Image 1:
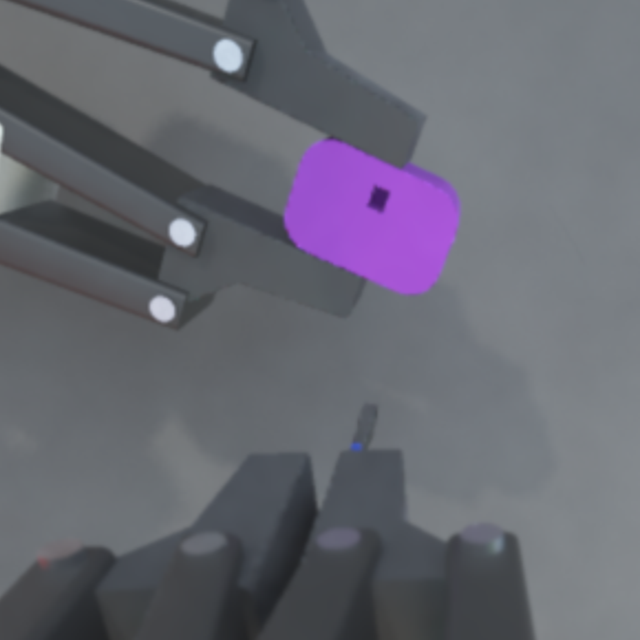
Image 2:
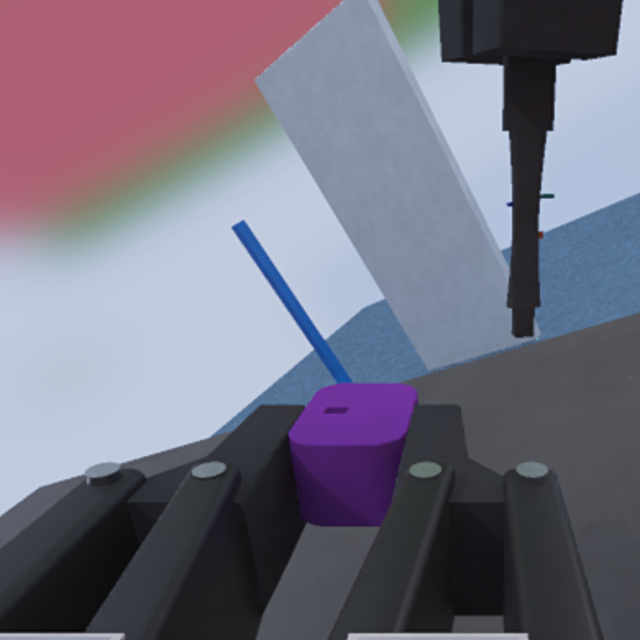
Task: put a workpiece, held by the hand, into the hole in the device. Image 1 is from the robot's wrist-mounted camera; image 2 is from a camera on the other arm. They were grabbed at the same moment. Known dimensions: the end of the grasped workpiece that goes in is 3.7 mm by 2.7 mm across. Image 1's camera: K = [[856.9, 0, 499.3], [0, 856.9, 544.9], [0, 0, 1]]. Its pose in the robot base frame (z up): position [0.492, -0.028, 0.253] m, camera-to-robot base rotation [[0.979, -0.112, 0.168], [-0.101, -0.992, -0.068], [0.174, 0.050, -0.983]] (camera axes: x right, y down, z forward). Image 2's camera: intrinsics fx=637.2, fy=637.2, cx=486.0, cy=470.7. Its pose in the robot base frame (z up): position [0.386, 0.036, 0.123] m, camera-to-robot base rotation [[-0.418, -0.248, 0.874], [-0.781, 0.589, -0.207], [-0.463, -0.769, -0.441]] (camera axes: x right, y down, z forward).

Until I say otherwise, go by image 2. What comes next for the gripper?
Twist the workpiece 13° clockwise, as seen from its tail end. Move the workpiece 35.8 mm to the left and 9.3 mm toward the viewer. Then push it straight in.
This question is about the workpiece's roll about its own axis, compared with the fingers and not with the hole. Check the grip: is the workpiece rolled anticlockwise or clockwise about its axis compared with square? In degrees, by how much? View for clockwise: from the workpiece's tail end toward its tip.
Clockwise, 13°
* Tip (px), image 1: (370, 412)
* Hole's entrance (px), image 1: (378, 199)
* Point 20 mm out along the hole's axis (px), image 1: (365, 216)
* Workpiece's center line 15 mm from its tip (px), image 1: (360, 442)
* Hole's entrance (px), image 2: (336, 410)
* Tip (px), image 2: (522, 335)
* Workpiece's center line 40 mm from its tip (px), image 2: (528, 97)
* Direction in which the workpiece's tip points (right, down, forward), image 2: [0.00, 0.89, 0.46]
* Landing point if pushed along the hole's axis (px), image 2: (521, 387)
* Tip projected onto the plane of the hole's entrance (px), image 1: (376, 394)
